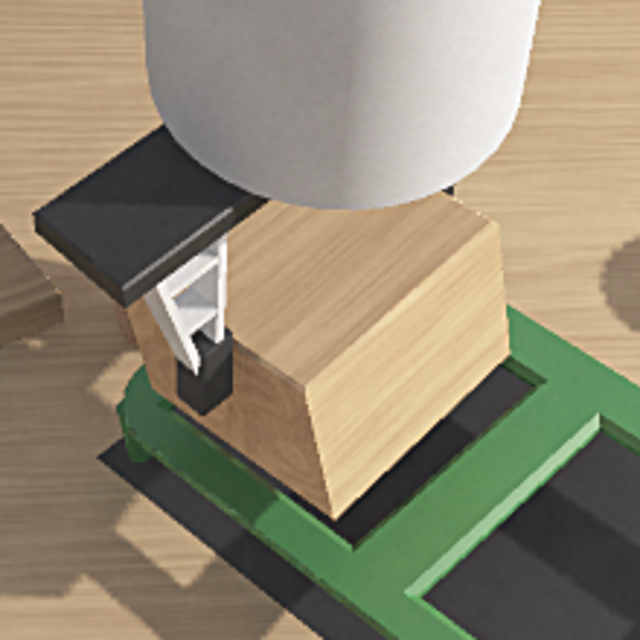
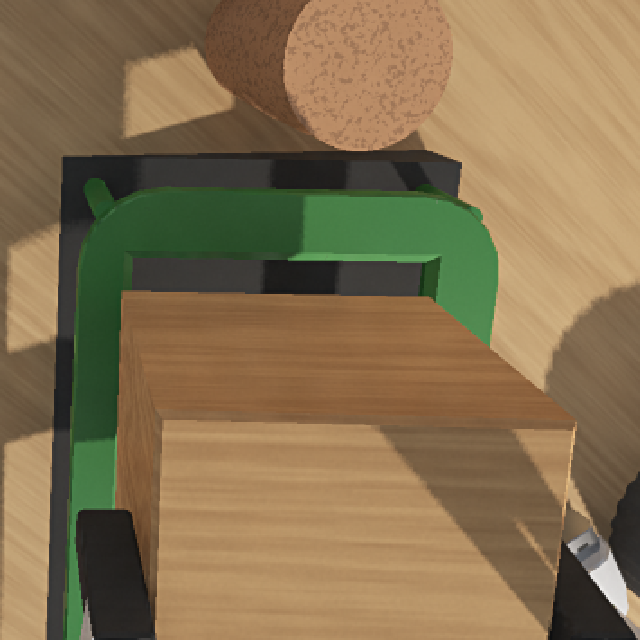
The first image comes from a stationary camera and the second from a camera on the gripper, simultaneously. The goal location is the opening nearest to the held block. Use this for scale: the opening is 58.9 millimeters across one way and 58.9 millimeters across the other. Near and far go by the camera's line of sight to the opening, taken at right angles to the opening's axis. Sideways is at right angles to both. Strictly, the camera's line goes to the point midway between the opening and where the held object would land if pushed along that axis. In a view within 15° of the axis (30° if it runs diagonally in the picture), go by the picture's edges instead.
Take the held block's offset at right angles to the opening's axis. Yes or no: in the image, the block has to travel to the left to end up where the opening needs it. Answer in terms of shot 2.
No
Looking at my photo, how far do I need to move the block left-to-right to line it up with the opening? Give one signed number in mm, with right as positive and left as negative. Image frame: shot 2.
+4 mm
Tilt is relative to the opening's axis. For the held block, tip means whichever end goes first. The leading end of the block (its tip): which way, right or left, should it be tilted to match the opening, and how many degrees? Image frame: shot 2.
Left, 3°
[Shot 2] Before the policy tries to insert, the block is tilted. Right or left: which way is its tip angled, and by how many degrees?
Right, 3 degrees
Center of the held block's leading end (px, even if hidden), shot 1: (331, 373)
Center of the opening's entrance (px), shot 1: (352, 392)
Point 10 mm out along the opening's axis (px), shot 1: (348, 362)
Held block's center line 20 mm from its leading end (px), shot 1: (319, 314)
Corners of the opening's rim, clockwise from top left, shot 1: (168, 403), (352, 262), (535, 381), (352, 542)
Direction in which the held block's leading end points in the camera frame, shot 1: [0.07, 0.67, 0.74]
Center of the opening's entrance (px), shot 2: (271, 400)
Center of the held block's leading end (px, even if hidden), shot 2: (264, 430)
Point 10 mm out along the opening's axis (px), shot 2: (289, 427)
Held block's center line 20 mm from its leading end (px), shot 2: (297, 497)
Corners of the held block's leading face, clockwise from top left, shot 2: (125, 293), (420, 299), (397, 561), (118, 551)
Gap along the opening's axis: 11 mm
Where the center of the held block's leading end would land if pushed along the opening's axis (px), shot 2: (246, 400)
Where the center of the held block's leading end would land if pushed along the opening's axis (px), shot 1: (336, 405)
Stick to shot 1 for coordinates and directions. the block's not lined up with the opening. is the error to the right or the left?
to the left
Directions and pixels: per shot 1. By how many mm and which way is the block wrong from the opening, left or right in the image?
4 mm left
